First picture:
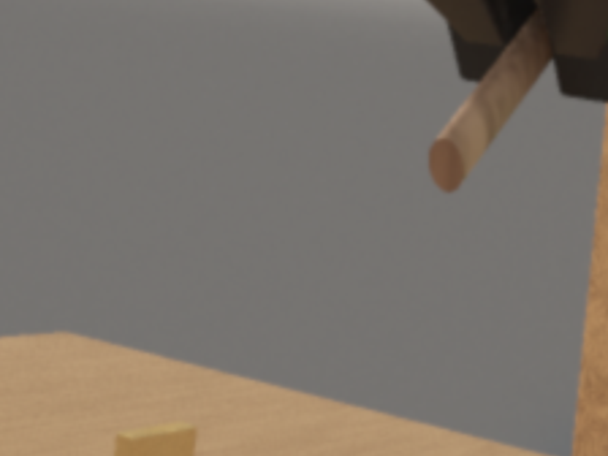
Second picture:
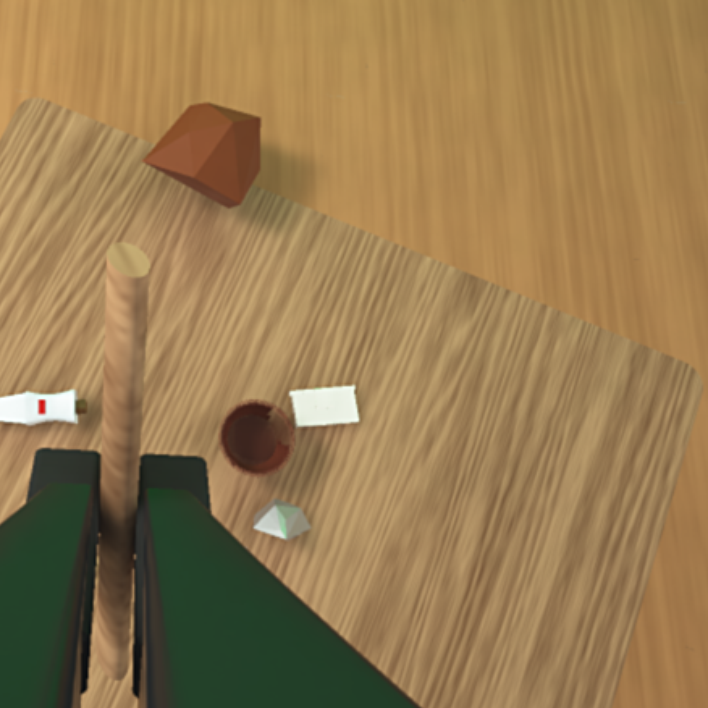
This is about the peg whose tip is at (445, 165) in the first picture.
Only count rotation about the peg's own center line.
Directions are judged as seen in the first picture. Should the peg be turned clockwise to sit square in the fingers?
no

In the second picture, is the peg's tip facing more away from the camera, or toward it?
away

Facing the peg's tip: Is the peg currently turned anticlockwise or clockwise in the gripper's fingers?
clockwise

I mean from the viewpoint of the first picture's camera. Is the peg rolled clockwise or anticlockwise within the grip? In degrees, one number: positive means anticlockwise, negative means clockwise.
-16
